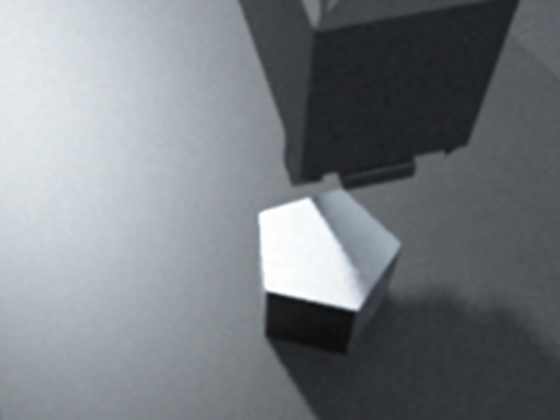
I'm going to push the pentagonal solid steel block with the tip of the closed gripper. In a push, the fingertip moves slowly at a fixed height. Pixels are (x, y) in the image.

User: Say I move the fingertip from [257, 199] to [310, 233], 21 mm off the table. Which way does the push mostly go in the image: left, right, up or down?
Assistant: right

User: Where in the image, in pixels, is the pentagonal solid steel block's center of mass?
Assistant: [321, 274]

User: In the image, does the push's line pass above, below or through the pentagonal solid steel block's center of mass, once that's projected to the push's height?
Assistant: Above it

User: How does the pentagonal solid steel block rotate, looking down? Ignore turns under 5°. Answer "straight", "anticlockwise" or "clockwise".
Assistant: clockwise
